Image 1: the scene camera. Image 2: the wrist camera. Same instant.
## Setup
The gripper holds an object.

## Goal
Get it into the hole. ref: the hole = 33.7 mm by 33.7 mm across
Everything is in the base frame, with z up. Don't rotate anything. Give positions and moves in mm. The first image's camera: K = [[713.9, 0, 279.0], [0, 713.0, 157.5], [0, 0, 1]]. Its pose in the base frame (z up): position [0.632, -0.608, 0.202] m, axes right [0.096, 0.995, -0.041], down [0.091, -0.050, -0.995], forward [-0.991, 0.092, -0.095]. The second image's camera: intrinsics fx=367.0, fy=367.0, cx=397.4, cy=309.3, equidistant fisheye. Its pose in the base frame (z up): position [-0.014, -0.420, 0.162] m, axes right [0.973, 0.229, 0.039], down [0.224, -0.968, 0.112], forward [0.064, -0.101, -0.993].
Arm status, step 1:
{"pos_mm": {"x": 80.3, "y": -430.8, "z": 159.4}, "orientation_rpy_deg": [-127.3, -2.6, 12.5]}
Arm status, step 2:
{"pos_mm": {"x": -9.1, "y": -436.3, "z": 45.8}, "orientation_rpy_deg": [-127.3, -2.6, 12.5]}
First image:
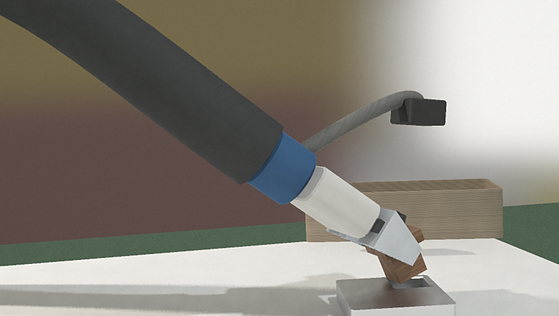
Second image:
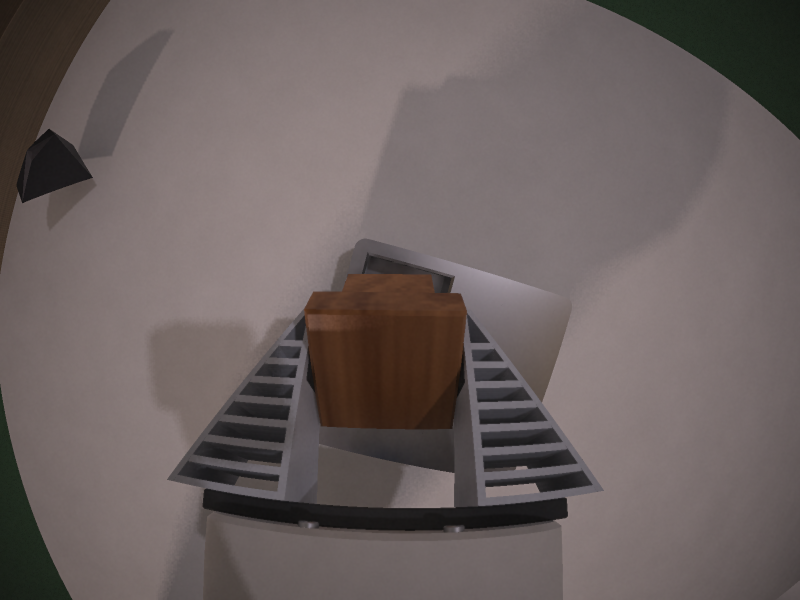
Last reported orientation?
[-127.3, -2.6, 12.5]

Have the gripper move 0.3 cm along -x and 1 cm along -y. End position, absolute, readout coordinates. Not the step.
{"x": -12.1, "y": -446.3, "z": 45.8}

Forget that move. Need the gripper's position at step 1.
{"x": 80.3, "y": -430.8, "z": 159.4}
